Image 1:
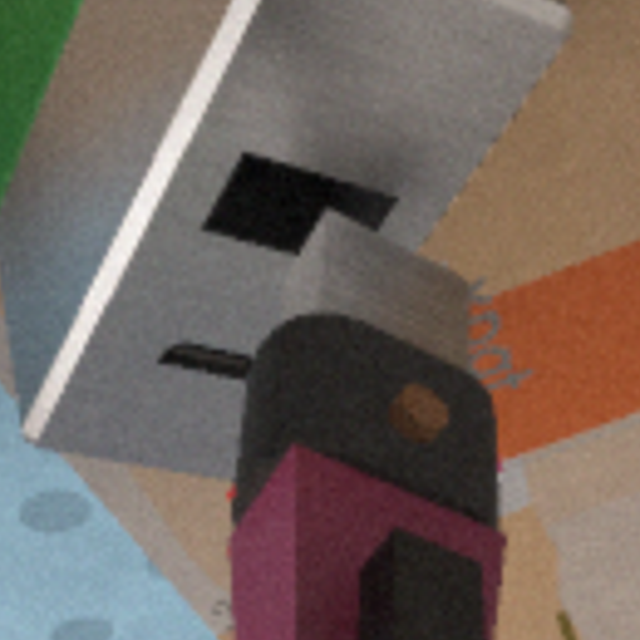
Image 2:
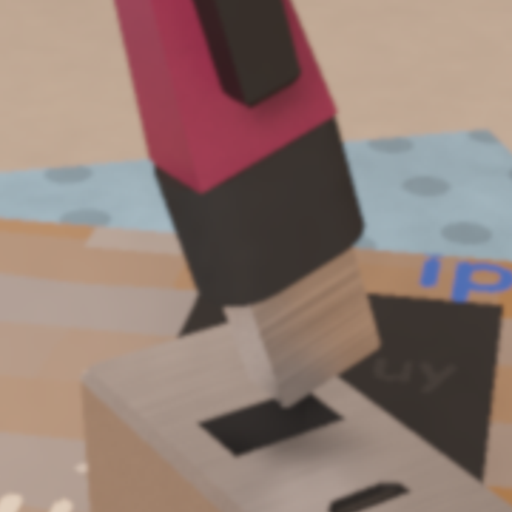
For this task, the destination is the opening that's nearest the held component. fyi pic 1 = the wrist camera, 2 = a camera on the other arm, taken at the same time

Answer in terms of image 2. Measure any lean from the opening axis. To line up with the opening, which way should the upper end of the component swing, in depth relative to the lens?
Away from the lens
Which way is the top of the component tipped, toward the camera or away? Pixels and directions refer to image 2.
toward
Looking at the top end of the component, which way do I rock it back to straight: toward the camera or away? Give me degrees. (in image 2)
Away from the camera, 9°
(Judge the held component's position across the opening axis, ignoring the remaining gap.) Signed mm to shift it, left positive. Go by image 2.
7.4 mm
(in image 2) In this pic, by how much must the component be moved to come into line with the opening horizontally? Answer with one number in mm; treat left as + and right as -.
+7.4 mm
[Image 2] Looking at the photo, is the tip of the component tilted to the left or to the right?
To the right.
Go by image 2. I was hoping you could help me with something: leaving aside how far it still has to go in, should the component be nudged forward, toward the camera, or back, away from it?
forward
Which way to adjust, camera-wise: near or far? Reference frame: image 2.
Near.
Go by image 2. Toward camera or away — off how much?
5.5 mm away from the camera.
